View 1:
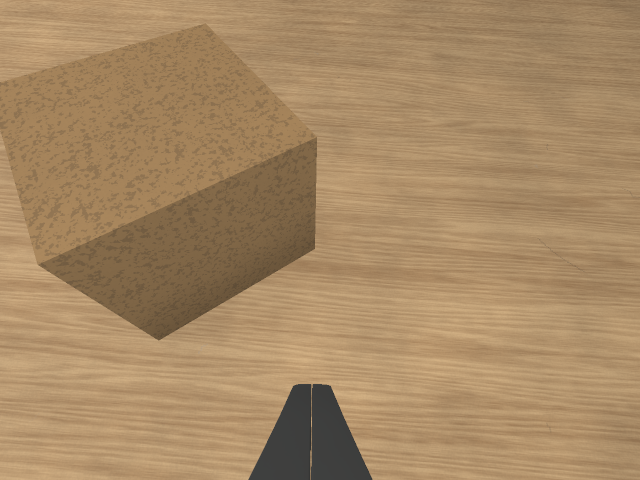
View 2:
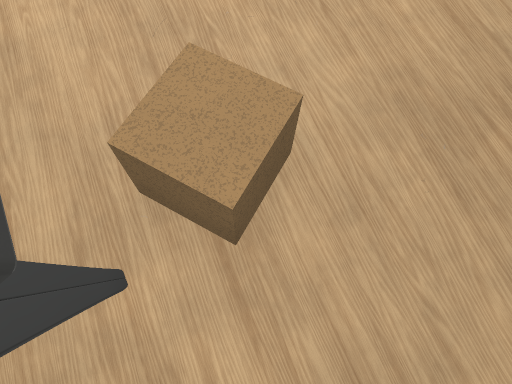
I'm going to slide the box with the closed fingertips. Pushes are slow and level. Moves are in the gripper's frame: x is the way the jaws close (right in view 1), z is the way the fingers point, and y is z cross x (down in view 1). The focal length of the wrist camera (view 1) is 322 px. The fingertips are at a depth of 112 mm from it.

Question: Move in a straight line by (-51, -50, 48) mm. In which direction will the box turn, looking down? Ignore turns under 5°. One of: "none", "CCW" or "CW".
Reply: none
